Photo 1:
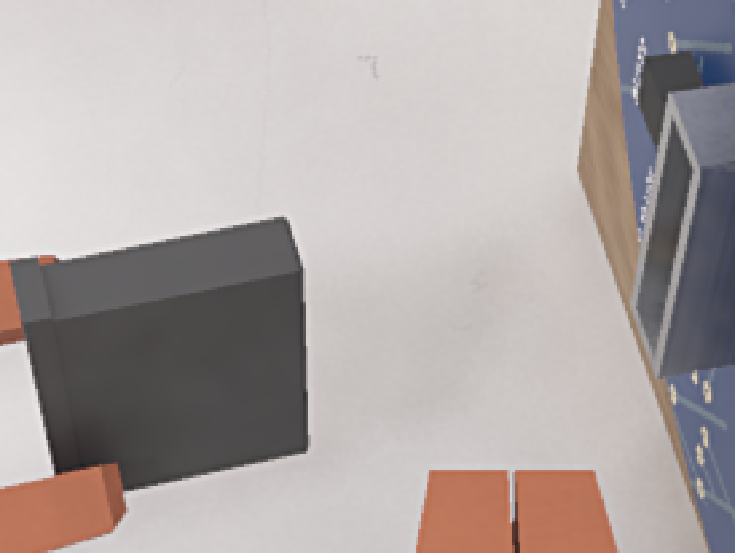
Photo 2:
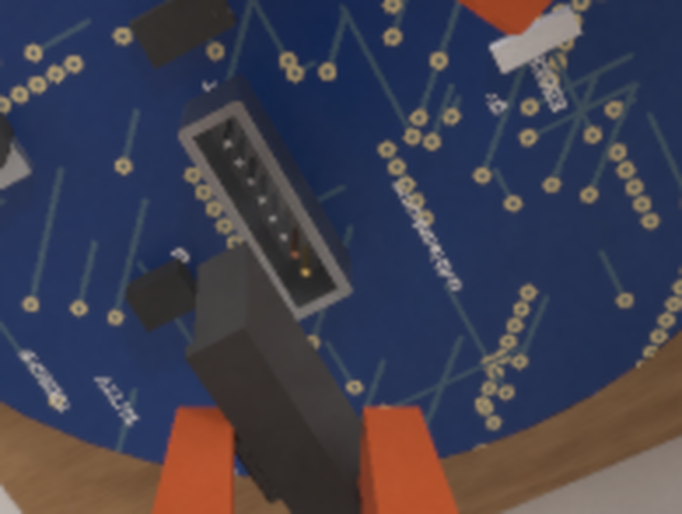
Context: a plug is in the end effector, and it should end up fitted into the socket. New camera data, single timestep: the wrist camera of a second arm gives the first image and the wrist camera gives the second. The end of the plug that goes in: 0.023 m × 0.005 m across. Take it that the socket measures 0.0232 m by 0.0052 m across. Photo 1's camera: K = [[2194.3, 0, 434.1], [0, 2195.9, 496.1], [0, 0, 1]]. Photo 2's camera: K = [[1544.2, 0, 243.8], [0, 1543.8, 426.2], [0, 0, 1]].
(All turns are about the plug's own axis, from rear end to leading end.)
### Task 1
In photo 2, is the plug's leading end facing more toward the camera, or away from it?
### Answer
away

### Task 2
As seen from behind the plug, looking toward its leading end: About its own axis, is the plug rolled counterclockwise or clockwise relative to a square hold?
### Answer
counterclockwise
